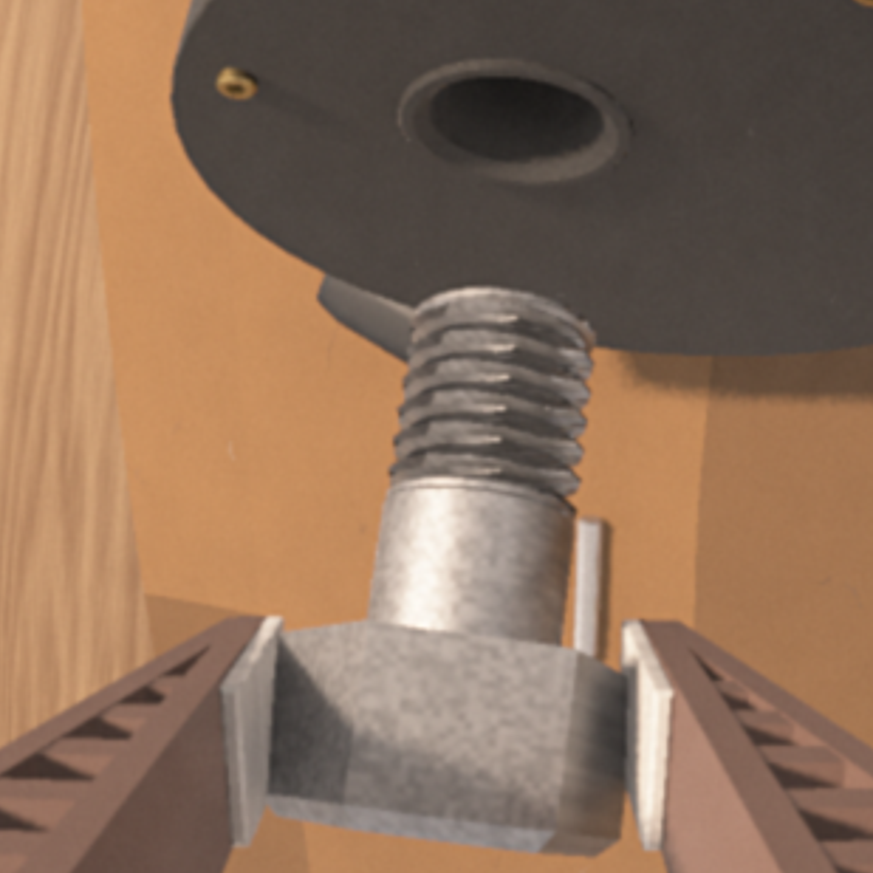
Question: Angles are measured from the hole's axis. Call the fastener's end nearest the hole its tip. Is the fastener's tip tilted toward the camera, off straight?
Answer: No.
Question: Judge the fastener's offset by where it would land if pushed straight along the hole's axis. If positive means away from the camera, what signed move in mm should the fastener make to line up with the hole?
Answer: +3.8 mm
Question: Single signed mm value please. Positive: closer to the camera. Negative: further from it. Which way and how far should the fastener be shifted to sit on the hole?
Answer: -3.8
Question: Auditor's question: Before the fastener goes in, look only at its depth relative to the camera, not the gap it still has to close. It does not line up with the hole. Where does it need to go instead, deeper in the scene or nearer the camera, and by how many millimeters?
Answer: Deeper in the scene, 3.8 mm
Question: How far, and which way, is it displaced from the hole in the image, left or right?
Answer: 1.7 mm right
